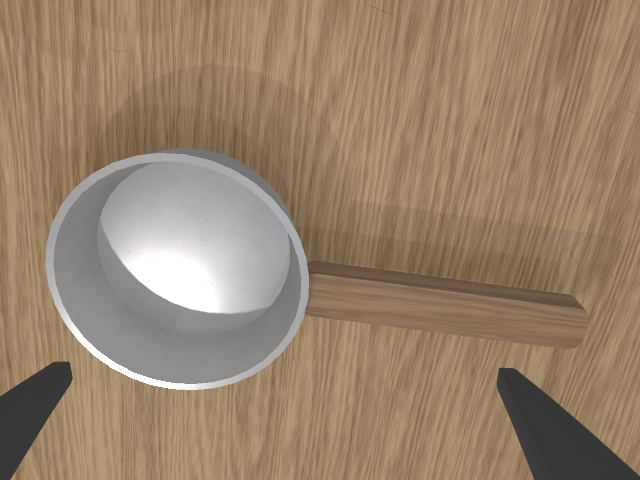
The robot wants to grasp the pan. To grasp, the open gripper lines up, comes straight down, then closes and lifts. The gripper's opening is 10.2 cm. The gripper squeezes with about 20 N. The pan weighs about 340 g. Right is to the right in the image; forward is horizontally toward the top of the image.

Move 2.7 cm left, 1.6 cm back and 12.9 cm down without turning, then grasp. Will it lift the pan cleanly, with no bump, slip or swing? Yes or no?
No
